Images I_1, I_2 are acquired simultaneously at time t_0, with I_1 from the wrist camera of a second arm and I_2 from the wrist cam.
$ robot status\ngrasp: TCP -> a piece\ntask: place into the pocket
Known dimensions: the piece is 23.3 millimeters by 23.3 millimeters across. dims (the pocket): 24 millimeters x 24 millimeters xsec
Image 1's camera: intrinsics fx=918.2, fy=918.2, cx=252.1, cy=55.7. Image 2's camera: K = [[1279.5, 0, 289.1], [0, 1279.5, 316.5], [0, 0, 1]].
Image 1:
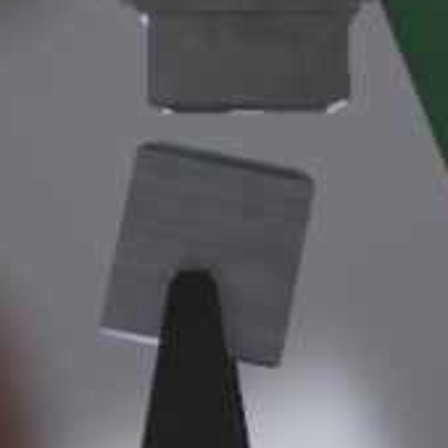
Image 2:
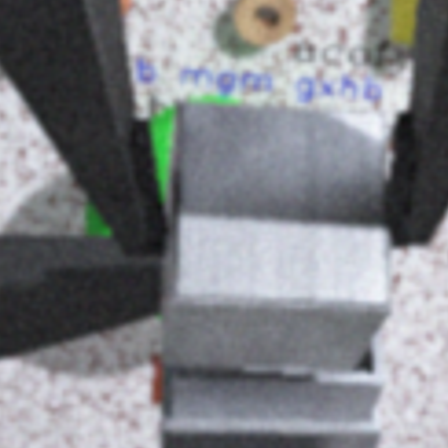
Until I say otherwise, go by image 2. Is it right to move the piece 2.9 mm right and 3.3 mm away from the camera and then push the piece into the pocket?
No. Swing the piece's tail end 4° left and 12° away from the camera, pivoting on its leading end. Then make that move, and push it straight in.
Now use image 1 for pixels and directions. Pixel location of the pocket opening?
[249, 108]
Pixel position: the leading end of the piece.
[229, 157]
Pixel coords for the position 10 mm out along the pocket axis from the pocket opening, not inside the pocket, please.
[250, 177]
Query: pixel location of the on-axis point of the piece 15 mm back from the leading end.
[208, 263]
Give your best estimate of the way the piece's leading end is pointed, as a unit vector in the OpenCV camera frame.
[0.20, -0.98, 0.08]
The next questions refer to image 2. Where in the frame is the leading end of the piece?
[257, 279]
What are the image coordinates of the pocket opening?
[278, 290]
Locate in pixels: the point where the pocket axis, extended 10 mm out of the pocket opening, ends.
[286, 248]
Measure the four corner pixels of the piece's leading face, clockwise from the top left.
[171, 194], [341, 203], [344, 365], [167, 359]
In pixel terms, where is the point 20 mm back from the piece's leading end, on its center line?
[277, 217]
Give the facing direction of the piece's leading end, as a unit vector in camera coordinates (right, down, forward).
[-0.14, 0.31, 0.94]
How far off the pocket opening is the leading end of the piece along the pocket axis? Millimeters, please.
7.1 mm
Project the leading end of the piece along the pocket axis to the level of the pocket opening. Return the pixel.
[252, 308]
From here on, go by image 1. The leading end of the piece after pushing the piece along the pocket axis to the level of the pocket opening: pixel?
[229, 107]
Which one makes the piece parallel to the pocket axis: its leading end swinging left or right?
Left
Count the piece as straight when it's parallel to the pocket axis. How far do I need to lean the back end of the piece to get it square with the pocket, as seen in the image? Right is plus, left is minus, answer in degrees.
12°
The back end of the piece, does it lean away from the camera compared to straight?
Yes
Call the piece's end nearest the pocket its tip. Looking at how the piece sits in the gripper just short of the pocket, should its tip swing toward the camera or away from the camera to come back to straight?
Its tip should swing 2° away from the camera.
